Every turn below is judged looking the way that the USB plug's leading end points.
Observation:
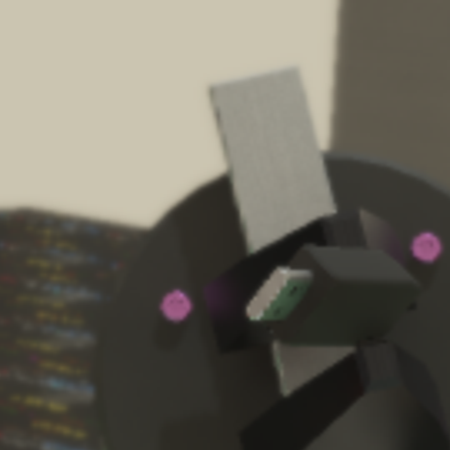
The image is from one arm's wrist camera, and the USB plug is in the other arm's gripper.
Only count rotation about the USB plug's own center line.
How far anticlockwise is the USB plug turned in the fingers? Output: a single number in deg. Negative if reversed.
-31
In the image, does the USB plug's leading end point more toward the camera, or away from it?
Toward
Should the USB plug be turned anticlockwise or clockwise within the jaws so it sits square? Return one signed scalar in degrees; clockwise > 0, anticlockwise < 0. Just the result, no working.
-31
